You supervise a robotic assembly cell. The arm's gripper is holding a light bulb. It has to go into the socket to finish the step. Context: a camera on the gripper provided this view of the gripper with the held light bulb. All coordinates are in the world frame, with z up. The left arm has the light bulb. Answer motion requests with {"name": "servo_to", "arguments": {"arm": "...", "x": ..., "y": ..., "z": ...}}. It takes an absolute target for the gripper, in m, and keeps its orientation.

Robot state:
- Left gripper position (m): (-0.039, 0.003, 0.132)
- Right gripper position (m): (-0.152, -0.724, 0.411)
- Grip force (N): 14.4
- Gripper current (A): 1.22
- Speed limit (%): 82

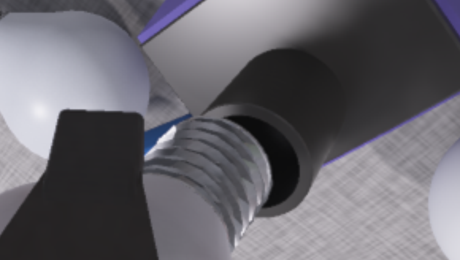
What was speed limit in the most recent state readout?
82%
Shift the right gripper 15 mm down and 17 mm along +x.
{"name": "servo_to", "arguments": {"arm": "right", "x": -0.135, "y": -0.724, "z": 0.396}}
